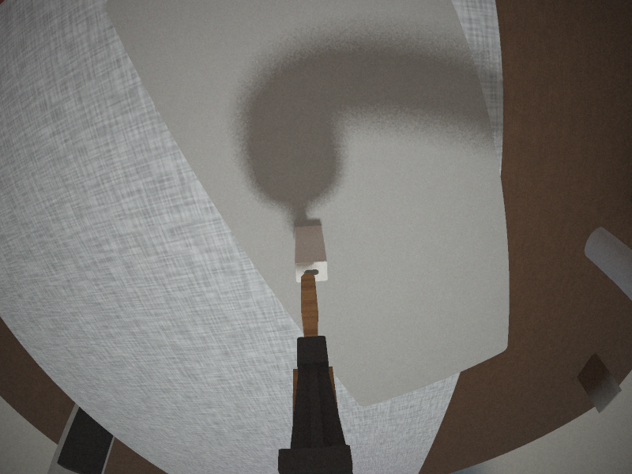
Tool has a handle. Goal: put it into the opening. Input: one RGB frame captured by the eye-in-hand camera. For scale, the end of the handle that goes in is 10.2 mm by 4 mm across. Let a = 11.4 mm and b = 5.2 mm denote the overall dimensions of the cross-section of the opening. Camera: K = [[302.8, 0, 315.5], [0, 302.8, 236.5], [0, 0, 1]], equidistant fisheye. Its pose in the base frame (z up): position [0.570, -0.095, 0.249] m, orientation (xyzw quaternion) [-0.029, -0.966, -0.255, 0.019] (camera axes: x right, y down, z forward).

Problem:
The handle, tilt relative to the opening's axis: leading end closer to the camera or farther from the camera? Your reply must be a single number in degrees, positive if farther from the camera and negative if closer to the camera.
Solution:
+8

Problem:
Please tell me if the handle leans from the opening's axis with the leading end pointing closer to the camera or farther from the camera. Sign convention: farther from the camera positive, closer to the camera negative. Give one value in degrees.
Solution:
+8

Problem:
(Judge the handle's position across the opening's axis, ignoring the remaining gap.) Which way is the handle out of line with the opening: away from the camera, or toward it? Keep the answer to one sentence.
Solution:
It is out of line toward the camera.

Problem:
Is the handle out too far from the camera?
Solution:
No

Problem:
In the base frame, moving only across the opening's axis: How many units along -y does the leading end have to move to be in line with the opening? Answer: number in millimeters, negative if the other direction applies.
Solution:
-6.2

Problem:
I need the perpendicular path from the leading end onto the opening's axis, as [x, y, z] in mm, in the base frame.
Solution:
[-2.9, 6.2, 0.0]

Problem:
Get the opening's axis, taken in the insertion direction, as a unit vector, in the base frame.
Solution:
[0.00, 0.00, -1.00]

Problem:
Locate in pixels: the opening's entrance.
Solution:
(311,272)

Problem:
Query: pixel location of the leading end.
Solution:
(307,274)

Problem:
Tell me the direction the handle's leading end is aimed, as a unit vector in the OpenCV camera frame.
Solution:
[-0.05, -0.37, 0.93]

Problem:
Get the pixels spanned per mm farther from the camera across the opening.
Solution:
1.0

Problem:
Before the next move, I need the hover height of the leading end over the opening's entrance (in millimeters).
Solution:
10.9

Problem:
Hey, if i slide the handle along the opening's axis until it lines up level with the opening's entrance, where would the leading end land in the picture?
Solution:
(307,266)

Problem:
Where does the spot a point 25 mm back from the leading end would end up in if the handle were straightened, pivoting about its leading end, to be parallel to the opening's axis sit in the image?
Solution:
(308,296)

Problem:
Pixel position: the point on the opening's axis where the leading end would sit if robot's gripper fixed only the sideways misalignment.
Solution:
(312,281)
